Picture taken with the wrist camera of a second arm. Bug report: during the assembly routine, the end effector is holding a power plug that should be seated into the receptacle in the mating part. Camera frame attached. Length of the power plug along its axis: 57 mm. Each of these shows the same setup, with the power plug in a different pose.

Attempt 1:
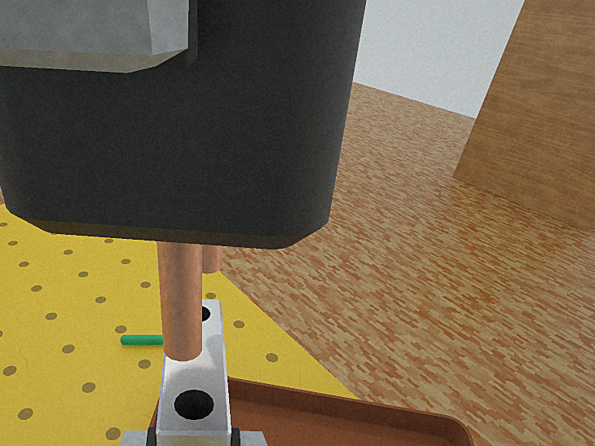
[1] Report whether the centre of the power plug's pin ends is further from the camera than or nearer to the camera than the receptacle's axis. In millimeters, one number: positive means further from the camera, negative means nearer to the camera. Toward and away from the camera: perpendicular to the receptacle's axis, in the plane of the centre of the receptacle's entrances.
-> 0.0
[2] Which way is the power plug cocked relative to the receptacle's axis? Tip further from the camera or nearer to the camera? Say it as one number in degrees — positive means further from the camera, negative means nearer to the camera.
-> 0
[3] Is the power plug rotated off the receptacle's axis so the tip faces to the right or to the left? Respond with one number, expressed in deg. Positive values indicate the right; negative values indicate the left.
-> 1
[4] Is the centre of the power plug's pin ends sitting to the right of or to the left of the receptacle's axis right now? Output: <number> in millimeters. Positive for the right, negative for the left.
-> 0.2
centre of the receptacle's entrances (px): (194, 353)
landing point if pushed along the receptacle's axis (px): (196, 353)

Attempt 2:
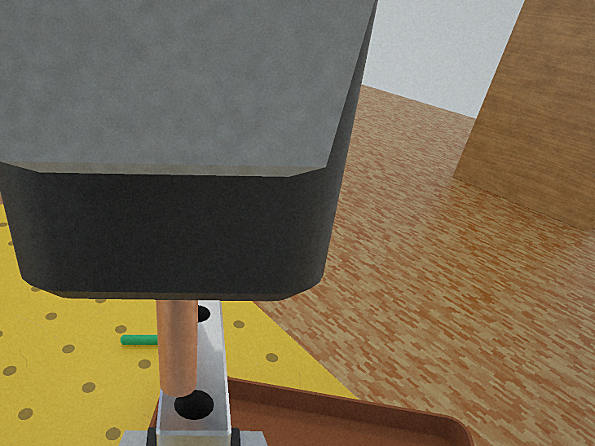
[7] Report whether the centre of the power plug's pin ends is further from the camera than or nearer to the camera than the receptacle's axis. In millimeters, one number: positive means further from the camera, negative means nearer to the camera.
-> 0.0
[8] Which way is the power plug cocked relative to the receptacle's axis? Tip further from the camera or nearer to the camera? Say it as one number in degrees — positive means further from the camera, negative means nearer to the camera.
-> 0
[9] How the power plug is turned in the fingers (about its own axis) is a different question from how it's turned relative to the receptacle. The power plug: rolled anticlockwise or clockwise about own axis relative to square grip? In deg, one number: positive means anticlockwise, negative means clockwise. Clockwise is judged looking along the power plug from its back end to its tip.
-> 0
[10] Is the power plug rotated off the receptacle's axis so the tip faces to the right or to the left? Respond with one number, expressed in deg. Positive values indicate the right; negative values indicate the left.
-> 0
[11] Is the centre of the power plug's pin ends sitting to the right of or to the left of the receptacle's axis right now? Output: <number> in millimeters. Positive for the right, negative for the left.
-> -1.9
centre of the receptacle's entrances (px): (194, 353)
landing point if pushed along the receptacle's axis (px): (181, 353)

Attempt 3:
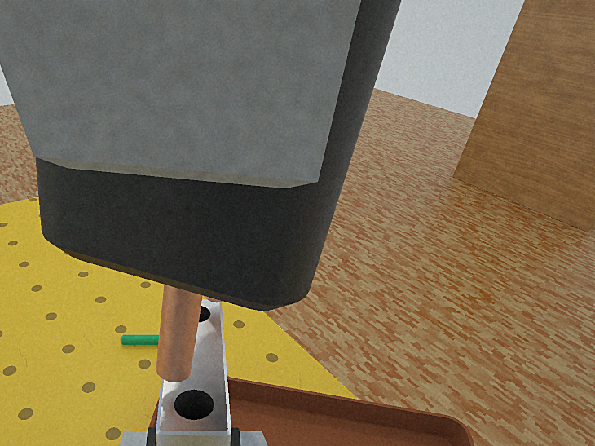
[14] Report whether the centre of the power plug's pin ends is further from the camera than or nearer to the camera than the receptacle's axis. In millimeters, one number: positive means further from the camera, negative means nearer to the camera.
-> 2.4
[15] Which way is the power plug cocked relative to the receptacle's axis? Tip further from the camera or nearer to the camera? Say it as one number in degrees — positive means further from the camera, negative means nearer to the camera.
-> 0
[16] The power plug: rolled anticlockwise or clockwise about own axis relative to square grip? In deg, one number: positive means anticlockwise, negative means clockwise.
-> -5
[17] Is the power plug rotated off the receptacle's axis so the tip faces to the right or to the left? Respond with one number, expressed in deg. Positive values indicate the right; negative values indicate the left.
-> -6
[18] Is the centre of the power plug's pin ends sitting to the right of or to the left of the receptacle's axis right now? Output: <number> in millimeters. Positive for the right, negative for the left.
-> 0.3
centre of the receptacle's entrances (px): (194, 353)
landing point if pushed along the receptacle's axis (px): (196, 342)

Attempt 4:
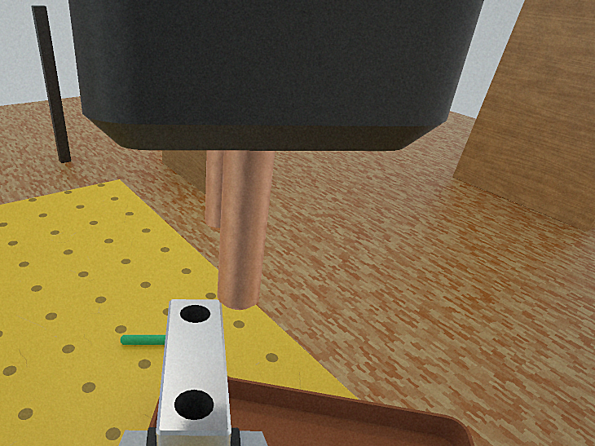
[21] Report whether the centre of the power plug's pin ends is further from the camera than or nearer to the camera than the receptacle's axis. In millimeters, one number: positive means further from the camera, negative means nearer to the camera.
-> 0.5
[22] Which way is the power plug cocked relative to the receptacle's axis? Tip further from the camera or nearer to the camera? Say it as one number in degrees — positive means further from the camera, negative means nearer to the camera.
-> 0
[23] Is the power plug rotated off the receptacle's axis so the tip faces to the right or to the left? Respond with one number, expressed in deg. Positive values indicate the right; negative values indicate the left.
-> 0
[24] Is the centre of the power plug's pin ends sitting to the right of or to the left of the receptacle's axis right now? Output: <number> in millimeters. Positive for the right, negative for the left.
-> 3.9
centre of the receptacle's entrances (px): (194, 353)
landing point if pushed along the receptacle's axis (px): (222, 351)

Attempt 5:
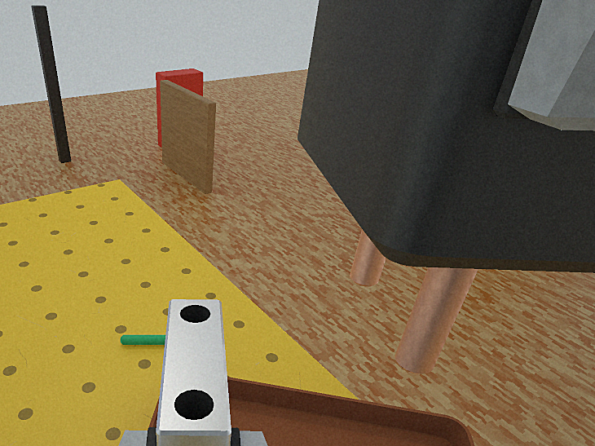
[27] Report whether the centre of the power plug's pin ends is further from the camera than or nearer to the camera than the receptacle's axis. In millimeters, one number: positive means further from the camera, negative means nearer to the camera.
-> 8.6
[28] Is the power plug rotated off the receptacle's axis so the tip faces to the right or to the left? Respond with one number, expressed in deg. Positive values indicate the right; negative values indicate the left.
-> -1
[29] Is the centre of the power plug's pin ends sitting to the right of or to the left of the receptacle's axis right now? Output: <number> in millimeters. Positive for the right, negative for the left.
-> 25.0
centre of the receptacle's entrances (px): (194, 353)
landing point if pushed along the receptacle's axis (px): (375, 347)

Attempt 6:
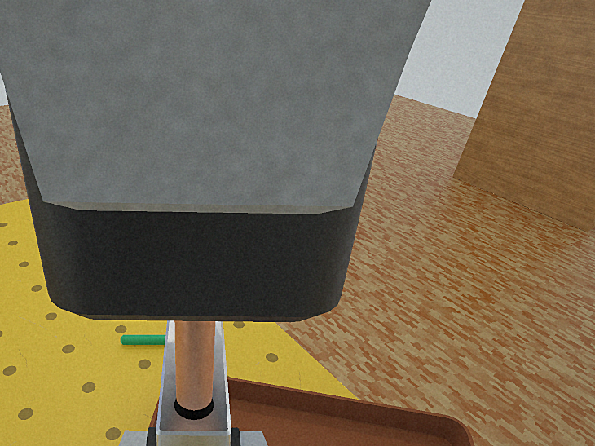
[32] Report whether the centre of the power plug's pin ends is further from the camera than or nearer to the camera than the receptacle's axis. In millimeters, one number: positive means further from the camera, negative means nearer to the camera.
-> 0.0
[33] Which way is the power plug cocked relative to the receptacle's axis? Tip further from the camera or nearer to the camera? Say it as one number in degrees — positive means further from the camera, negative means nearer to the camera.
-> 0
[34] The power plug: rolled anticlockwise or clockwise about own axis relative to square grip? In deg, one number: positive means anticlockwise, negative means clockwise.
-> 0
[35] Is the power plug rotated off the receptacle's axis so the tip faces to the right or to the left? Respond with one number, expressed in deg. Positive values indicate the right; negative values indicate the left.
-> 0
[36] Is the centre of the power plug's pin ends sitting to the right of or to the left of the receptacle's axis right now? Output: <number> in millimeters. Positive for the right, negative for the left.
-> 0.0
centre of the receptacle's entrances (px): (194, 353)
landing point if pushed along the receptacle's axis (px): (194, 353)

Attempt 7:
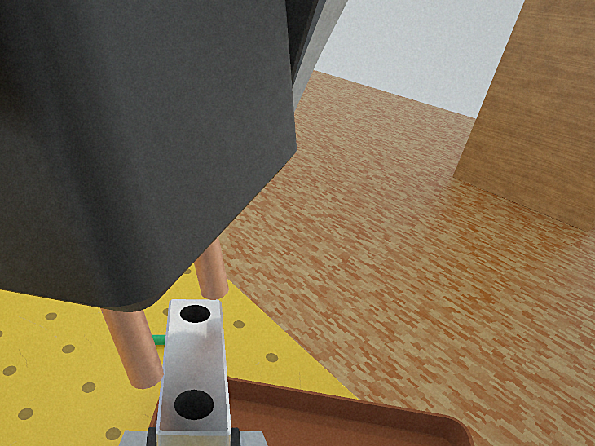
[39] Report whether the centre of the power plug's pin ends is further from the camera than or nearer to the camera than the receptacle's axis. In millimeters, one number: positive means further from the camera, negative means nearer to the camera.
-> 1.3
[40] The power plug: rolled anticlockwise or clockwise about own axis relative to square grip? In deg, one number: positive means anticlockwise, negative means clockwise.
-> 3
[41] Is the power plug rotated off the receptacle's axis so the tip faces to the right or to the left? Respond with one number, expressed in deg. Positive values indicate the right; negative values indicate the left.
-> 12
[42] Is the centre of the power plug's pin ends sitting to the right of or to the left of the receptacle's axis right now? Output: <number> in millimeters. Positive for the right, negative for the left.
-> -1.3
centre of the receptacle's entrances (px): (194, 353)
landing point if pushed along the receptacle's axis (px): (185, 347)

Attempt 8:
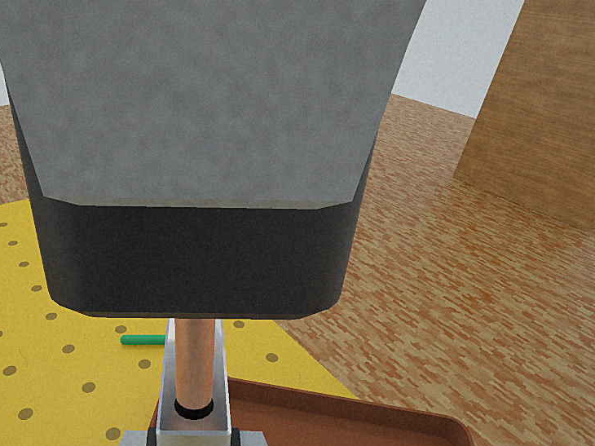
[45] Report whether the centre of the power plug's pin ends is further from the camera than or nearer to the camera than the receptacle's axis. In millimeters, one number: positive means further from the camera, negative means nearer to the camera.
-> 0.0
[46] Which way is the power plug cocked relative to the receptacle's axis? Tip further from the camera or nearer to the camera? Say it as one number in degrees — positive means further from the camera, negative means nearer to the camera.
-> 0
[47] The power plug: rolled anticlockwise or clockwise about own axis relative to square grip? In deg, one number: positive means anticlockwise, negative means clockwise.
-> 0
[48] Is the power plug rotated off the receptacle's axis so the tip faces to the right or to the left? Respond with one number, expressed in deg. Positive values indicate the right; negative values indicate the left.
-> 0
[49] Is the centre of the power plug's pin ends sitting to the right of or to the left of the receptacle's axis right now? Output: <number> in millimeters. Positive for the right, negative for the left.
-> 0.0
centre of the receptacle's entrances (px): (194, 353)
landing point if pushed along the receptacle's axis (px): (194, 353)
